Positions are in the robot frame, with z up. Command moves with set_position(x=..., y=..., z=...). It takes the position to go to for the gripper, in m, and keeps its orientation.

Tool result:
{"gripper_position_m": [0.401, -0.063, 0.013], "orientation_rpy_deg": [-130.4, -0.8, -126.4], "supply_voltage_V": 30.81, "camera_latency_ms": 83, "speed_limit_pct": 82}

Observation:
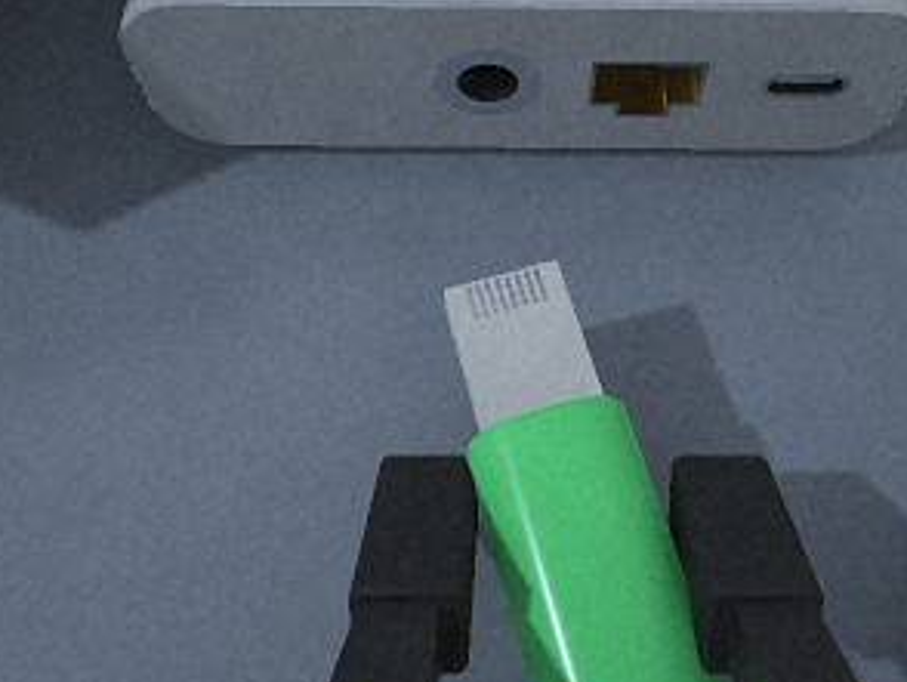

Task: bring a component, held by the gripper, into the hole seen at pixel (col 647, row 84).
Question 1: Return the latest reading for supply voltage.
30.81 V
